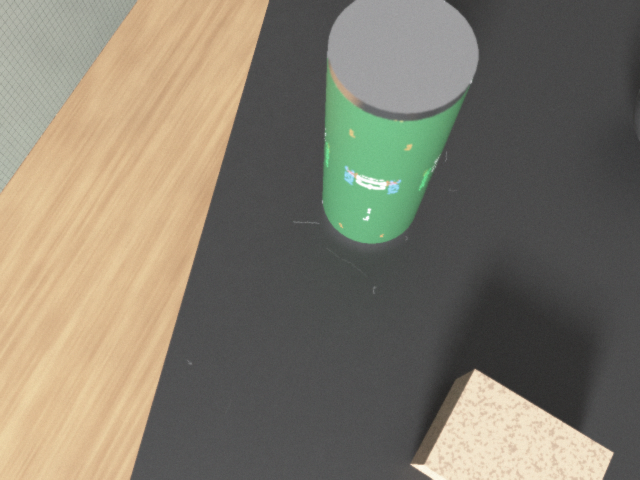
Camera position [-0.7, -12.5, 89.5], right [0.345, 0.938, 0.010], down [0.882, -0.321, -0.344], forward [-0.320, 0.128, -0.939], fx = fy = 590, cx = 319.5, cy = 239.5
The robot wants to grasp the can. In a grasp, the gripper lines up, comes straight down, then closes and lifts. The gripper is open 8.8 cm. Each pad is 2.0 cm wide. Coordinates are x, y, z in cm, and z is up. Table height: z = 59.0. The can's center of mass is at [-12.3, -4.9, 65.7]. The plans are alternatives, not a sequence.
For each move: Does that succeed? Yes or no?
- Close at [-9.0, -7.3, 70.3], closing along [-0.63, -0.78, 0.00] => No
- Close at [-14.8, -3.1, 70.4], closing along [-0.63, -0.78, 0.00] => No
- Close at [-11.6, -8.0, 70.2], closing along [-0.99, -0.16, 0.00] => No
